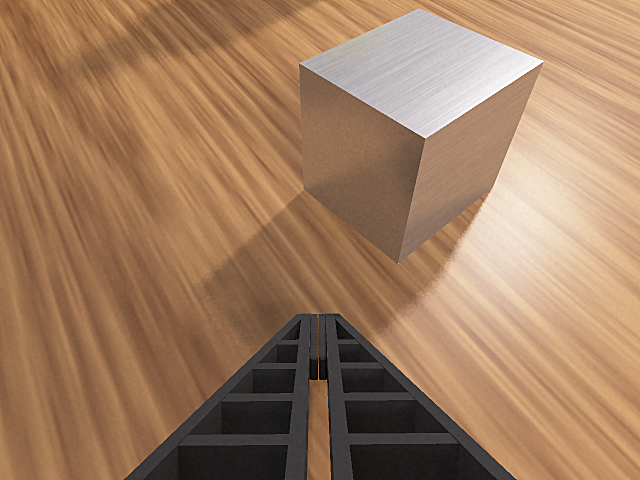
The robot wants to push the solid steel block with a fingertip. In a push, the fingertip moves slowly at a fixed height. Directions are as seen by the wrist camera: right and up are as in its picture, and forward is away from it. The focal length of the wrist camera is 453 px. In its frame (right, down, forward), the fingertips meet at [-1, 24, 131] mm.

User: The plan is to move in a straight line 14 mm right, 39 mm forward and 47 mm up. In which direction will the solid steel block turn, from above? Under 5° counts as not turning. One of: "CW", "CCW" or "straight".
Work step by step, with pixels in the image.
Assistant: The push goes from [318, 323] to [356, 178].
In the image, it goes mostly up.
The center of mass is at [408, 133]. Projected to the push's height, it's at [403, 161].
The push's line passes left of the center of mass.
Pushing up, left of the center of mass, turns it clockwise.
Answer: CW
